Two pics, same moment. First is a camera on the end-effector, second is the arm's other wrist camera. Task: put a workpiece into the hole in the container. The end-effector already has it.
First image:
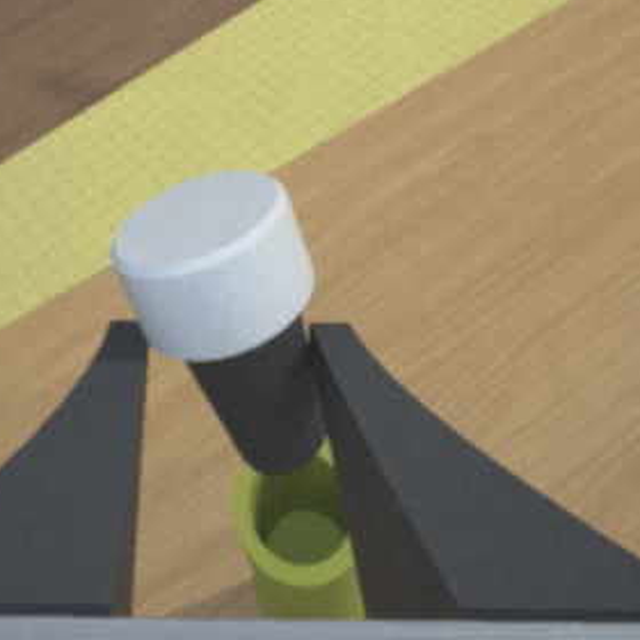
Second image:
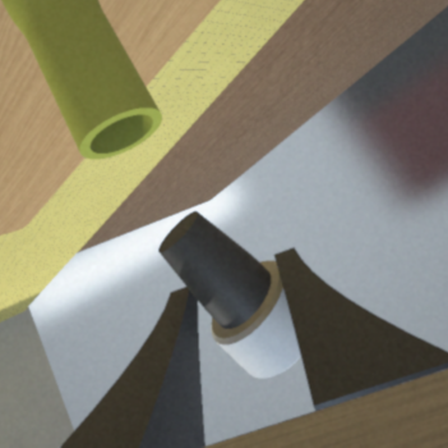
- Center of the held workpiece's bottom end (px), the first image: (281, 435)
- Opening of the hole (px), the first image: (299, 504)
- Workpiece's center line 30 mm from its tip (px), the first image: (217, 272)
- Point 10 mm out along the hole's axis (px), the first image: (296, 486)
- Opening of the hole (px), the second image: (122, 134)
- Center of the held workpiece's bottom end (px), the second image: (178, 230)
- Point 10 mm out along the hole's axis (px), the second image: (138, 165)
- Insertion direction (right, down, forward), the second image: [-0.49, -0.82, 0.29]
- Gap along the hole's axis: 30 mm
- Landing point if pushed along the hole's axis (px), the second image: (127, 134)
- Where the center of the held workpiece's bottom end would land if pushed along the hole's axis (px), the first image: (293, 497)

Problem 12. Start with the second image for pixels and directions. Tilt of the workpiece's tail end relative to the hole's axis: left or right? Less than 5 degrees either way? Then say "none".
Right

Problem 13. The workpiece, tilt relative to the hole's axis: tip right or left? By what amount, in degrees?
Left, 16.9 degrees

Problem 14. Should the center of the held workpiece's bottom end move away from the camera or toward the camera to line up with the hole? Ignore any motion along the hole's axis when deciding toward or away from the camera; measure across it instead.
Toward

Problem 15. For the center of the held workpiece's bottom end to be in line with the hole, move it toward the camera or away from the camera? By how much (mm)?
Toward, 1 mm

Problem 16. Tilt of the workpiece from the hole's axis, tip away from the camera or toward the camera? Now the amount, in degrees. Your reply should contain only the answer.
Toward, 21.9 degrees

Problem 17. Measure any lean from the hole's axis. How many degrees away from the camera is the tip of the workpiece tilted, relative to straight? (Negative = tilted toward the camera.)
-21.9°
